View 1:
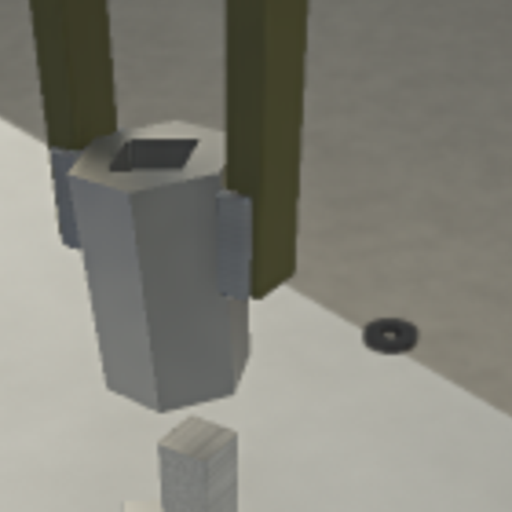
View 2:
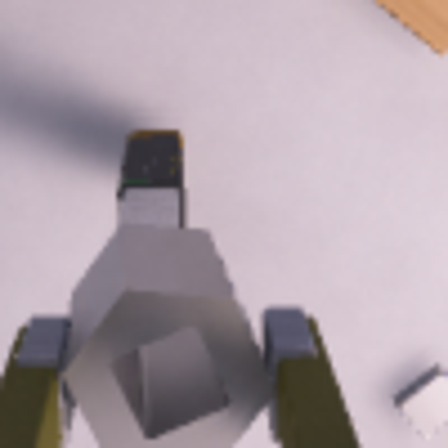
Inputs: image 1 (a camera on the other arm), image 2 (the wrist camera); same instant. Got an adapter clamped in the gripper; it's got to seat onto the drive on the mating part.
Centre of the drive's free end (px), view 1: (197, 437)
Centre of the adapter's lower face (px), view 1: (179, 372)
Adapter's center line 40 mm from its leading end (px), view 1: (154, 156)
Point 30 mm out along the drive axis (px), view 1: (193, 300)
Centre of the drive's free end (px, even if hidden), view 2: (147, 284)
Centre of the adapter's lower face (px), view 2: (158, 298)
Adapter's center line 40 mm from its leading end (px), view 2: (170, 383)
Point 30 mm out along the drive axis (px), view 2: (144, 343)
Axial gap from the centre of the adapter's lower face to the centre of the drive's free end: 15.8 mm
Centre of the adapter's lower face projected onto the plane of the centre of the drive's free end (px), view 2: (159, 270)
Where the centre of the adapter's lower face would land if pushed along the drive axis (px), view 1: (182, 440)

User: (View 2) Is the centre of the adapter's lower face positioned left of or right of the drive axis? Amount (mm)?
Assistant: Right, 2.0 mm

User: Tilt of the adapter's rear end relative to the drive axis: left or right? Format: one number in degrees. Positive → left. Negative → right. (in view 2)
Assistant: -3

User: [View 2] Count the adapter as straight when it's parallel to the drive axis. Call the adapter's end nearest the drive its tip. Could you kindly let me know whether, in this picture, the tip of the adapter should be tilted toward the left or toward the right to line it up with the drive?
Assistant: The tip should be tilted toward the right.

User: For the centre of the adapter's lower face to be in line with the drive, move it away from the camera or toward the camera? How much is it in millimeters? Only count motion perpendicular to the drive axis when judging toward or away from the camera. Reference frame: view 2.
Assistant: Away, 2.7 mm

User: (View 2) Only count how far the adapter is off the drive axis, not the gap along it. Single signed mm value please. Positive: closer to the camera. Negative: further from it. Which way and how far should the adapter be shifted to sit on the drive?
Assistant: -2.7

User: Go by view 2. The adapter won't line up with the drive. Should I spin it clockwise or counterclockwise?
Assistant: Spin it 22° clockwise.

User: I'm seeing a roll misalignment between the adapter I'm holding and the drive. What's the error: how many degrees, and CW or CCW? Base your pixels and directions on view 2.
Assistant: 22° CCW

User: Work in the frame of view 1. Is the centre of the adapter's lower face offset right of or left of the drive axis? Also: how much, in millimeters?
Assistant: Left, 3.3 mm

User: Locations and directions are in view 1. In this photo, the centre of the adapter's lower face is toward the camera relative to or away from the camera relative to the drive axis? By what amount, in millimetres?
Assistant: Toward, 0.7 mm

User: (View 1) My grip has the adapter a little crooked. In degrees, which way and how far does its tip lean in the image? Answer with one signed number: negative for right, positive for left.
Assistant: -4°

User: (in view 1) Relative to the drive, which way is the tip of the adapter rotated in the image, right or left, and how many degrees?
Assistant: Right, 4 degrees
